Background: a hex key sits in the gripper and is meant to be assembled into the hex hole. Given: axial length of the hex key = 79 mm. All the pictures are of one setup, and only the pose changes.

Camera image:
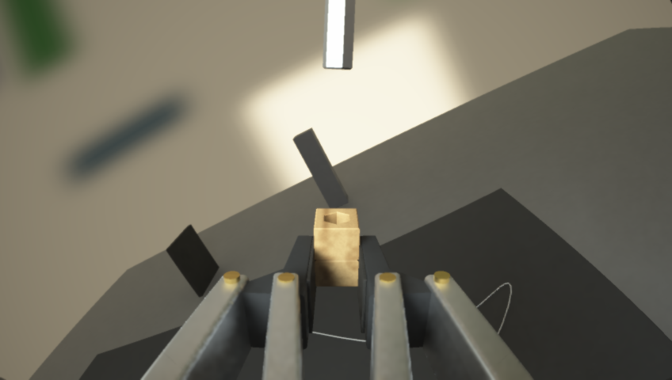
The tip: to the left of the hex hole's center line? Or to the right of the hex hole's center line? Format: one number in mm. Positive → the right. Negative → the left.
0
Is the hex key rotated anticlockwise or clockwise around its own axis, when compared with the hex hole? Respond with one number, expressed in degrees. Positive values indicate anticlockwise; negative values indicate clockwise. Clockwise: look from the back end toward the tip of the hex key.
+16
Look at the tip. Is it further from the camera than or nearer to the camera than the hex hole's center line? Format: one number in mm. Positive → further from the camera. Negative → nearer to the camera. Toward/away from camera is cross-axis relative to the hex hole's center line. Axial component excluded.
-4
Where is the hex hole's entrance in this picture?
(336, 217)

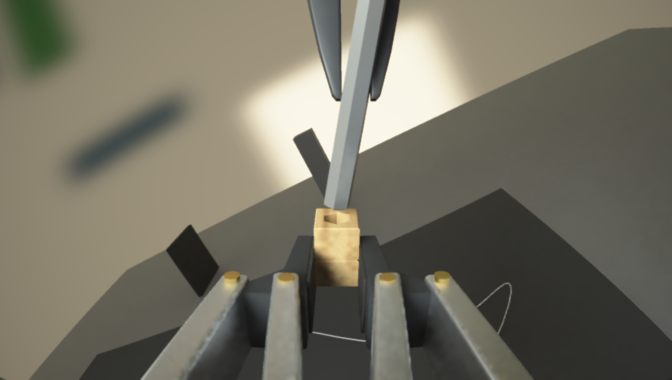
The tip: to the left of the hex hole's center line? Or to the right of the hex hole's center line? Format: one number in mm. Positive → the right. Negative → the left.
0
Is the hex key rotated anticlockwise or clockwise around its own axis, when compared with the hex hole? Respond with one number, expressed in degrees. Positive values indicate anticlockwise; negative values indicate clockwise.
-14
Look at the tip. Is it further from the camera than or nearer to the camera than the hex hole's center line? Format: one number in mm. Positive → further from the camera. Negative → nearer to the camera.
0
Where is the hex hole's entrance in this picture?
(336, 217)

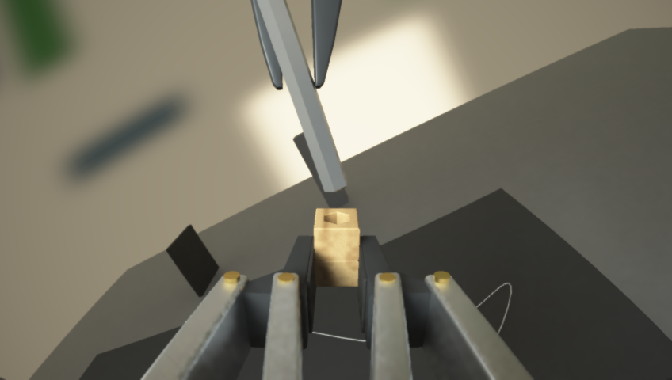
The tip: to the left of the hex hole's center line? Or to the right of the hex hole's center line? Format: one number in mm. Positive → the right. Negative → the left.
0
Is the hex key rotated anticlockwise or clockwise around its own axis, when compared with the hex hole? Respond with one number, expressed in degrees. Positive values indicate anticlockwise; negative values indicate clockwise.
-5
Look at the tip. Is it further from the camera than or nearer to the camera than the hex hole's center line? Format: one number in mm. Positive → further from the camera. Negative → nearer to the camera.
+4
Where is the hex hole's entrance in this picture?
(336, 217)

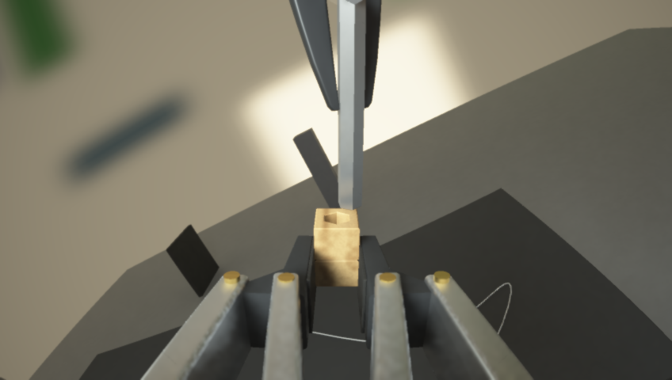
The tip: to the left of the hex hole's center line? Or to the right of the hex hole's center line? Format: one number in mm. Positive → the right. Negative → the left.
+5
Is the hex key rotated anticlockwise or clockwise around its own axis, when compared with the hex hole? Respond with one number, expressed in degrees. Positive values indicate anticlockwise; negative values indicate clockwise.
+10
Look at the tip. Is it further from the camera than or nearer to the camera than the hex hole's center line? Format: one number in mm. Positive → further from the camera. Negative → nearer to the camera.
+10
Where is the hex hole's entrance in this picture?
(336, 217)

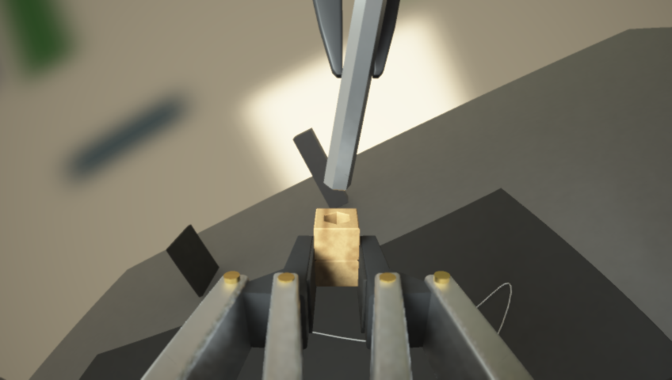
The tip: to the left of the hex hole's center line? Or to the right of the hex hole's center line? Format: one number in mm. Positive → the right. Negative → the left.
0
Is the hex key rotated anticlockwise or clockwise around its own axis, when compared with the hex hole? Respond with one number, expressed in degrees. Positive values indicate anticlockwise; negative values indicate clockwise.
-21
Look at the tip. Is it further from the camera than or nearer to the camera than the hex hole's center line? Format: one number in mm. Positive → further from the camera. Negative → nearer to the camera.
-1
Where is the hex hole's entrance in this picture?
(336, 217)

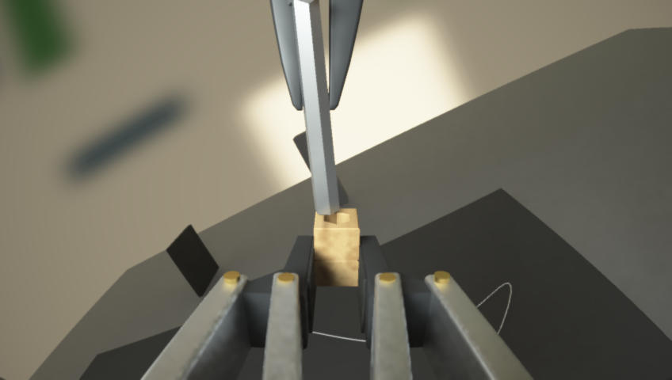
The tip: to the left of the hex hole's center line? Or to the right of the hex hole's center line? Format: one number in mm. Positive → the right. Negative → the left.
-3
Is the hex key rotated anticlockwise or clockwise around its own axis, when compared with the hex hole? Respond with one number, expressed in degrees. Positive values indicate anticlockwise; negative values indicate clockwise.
+15
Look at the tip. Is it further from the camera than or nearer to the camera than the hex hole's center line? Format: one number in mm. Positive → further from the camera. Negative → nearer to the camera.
+4
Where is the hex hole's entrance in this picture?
(336, 217)

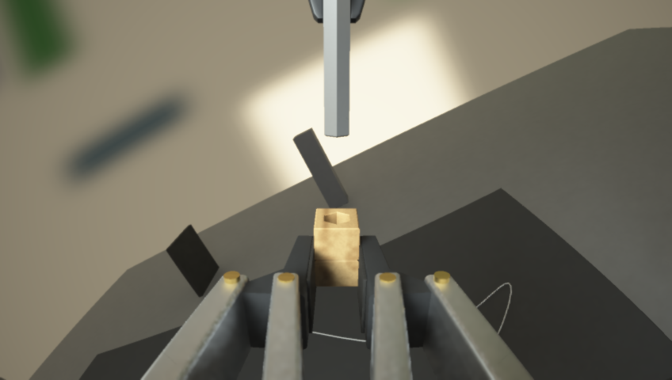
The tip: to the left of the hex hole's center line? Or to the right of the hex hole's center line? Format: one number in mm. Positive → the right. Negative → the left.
0
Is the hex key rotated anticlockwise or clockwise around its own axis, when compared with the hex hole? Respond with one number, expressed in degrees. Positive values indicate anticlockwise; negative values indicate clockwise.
0
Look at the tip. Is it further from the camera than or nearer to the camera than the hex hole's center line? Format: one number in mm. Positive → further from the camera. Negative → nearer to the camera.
0
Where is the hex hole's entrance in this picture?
(336, 217)

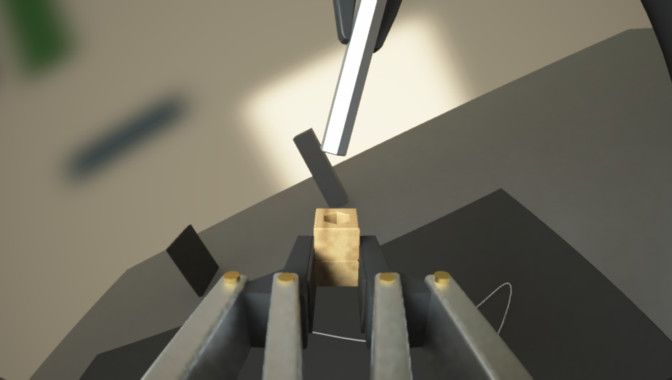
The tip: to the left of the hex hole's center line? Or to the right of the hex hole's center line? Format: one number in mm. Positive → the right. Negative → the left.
-1
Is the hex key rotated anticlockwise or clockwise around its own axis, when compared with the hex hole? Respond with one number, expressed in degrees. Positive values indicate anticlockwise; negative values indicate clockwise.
+12
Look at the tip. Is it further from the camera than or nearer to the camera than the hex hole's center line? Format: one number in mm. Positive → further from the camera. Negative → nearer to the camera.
0
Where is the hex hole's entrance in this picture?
(336, 217)
